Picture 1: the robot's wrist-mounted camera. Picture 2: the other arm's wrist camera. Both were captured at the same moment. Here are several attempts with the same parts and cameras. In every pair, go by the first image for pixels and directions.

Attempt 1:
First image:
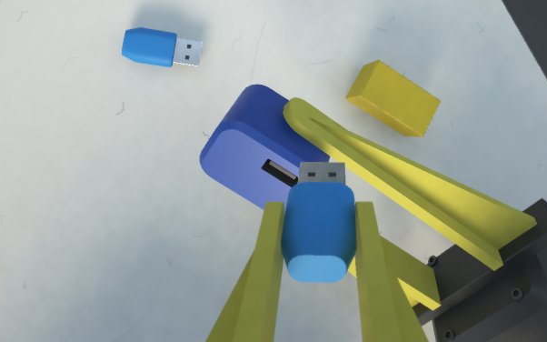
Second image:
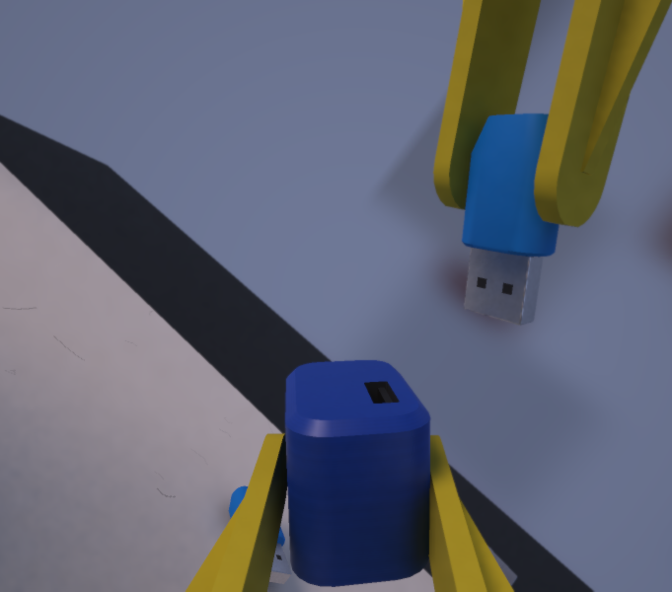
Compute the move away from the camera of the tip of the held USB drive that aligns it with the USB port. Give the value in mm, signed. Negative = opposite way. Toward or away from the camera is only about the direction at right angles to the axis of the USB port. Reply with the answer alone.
+18.1

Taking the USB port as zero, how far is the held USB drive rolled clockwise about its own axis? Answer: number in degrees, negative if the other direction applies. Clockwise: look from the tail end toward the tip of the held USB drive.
-33.5

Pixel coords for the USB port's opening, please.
(280, 173)

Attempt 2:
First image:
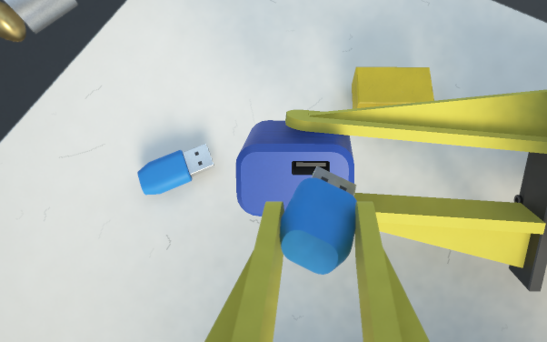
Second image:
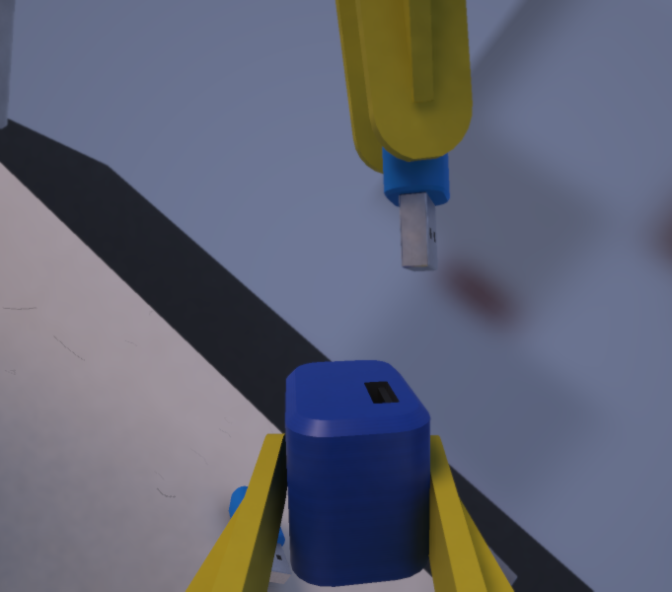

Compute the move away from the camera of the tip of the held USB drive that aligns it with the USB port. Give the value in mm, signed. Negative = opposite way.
+6.0

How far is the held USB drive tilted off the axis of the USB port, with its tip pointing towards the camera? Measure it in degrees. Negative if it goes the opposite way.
+0.2

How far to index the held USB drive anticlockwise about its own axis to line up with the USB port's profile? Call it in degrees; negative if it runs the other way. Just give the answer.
+23.2

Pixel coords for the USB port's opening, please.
(310, 168)

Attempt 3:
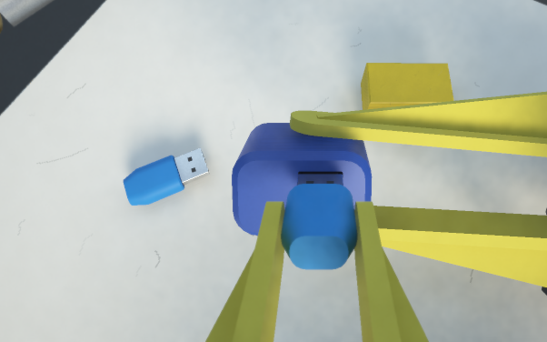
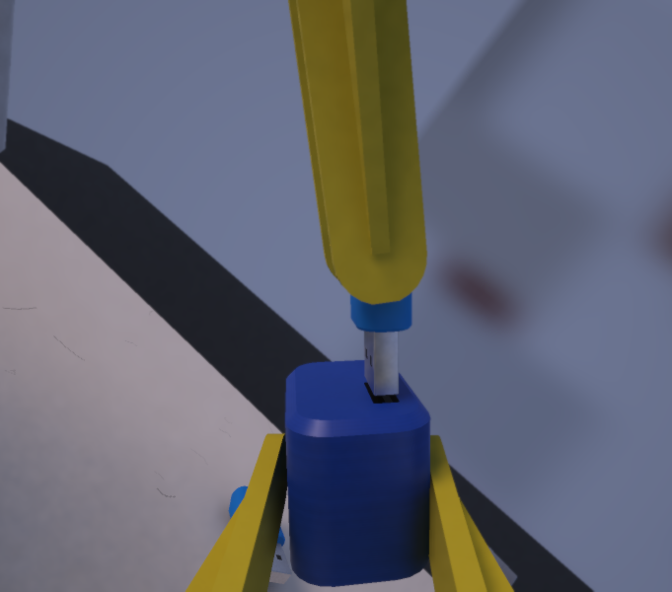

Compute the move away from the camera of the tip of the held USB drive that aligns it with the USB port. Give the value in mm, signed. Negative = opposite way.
0.0

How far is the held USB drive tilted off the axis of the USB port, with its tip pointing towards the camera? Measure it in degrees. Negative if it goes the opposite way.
0.0

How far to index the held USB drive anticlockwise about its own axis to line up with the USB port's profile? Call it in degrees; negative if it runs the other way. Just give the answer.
0.0

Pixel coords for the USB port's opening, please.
(320, 179)

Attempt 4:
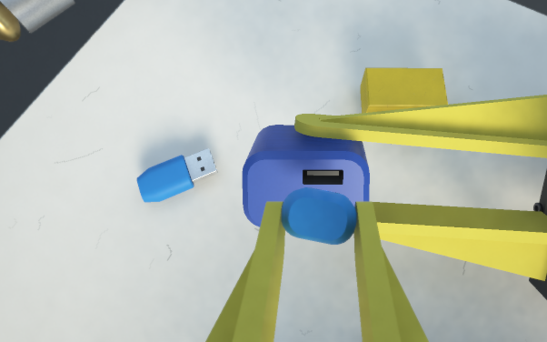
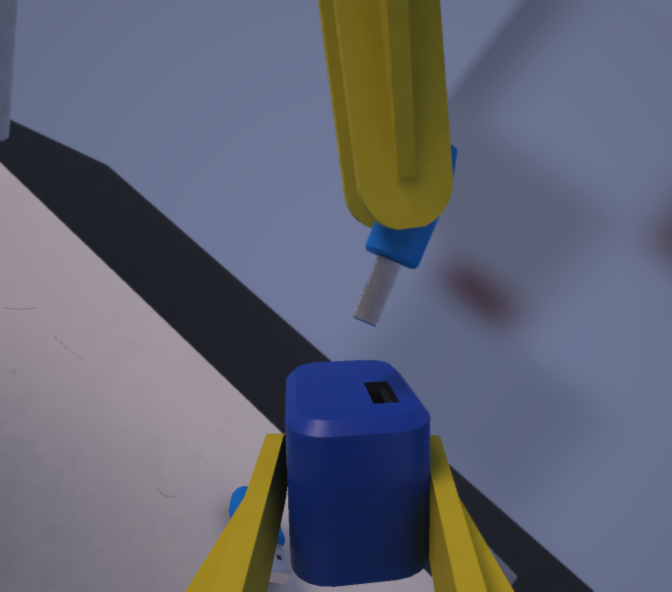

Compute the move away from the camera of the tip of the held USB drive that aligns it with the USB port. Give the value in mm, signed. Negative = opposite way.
-2.9

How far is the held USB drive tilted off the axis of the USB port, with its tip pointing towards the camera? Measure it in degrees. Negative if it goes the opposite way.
-23.6

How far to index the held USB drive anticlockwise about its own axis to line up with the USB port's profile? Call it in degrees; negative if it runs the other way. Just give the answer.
+10.0

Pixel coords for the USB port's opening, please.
(322, 177)

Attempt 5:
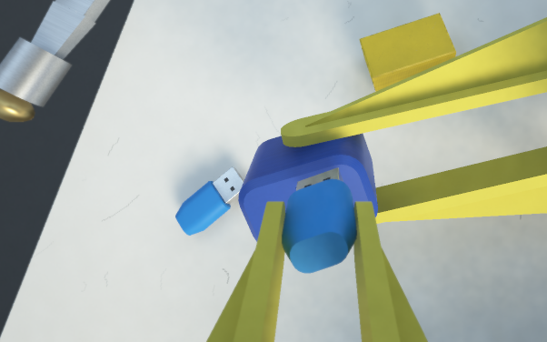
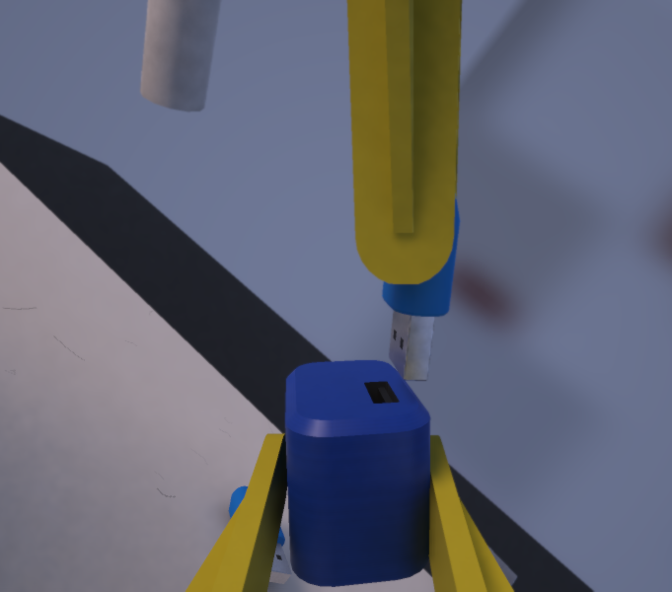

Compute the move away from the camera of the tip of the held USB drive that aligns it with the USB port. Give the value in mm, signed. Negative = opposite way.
+5.1

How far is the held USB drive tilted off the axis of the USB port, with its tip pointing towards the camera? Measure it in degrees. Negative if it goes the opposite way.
-6.3

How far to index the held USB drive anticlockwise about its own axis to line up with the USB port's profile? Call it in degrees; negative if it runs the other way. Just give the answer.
-1.5

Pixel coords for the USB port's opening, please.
(318, 188)
